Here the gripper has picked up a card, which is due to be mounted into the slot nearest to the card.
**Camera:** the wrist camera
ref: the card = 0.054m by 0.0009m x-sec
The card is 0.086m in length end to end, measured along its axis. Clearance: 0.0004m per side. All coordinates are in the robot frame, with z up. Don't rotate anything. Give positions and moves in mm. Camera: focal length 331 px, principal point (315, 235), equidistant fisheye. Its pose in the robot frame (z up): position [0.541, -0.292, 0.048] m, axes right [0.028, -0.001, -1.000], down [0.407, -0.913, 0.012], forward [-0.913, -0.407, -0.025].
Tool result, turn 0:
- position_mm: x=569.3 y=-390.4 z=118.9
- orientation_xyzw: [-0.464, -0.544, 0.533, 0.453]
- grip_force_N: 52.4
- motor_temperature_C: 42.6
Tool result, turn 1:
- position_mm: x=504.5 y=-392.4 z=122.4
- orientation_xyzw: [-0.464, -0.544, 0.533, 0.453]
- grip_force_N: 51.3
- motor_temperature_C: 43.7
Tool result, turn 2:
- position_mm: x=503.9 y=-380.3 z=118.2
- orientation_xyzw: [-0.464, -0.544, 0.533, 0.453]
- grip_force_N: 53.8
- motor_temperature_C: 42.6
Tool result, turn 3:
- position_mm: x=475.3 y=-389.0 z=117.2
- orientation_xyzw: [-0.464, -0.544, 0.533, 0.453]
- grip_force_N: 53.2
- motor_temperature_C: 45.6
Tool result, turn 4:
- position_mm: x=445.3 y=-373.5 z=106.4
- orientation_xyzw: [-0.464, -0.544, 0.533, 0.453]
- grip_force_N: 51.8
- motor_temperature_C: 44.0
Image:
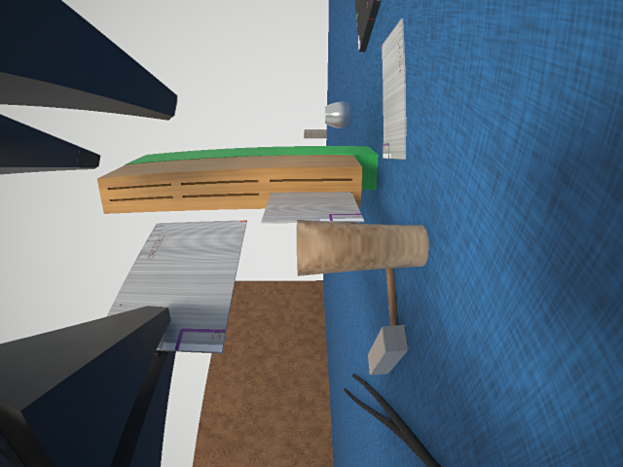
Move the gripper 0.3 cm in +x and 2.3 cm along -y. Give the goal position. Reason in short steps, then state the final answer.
Now at x=445.3 y=-373.5 z=106.4
Move by x=3.0 y=-23.0 z=0.0
x: 445.3 + 3.0 = 448.3
y: -373.5 - 23.0 = -396.5
z: 106.4 + 0.0 = 106.4
Answer: x=448.3 y=-396.5 z=106.4
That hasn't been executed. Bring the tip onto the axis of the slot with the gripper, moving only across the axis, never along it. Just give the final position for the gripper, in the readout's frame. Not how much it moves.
x=445.3 y=-372.0 z=106.0
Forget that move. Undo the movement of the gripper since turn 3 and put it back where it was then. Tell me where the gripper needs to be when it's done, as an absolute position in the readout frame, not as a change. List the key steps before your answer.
Now at x=445.3 y=-373.5 z=106.4
Move by x=30.0 y=-15.5 z=10.8
x: 445.3 + 30.0 = 475.3
y: -373.5 - 15.5 = -389.0
z: 106.4 + 10.8 = 117.2
Answer: x=475.3 y=-389.0 z=117.2
